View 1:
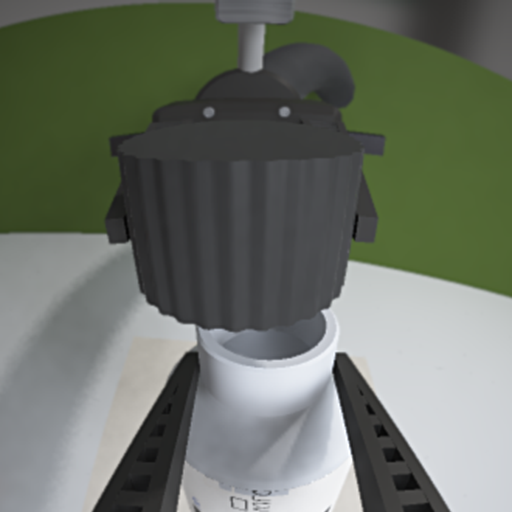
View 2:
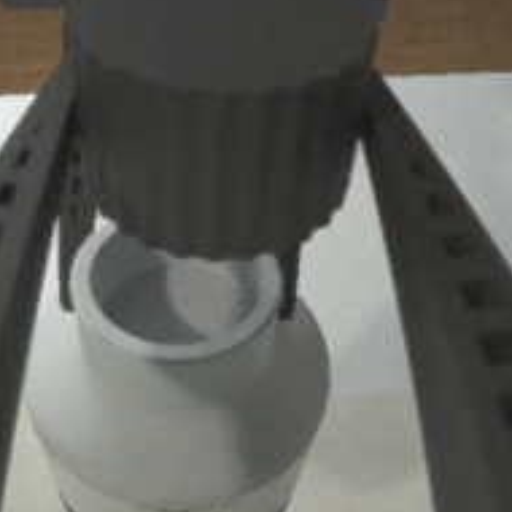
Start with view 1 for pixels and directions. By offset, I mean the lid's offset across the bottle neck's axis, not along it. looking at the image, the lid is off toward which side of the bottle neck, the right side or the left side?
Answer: the left side
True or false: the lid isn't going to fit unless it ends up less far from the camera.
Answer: False
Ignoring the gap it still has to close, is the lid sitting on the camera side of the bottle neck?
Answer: Yes
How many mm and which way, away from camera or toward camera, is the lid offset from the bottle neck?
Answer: 8.2 mm toward the camera.
